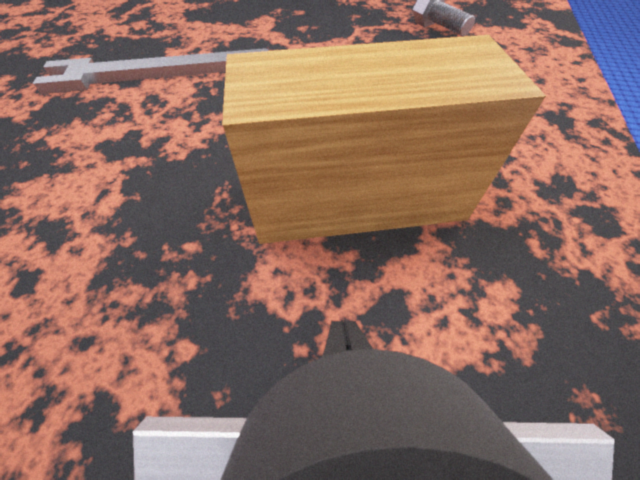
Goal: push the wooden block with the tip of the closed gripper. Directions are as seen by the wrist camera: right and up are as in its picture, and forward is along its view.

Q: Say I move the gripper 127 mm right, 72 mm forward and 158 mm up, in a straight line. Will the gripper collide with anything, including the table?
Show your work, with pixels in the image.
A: Path of the gripper's tip: [343, 328] to [505, 91]
Height above the table: 6 mm to 33 mm
After 85 mm, a finger hits the wooden block at [412, 206].
Answer: Yes

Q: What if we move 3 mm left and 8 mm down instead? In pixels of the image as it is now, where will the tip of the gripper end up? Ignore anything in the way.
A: [336, 343]

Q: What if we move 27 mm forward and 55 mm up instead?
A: [339, 225]

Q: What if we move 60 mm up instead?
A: [343, 214]
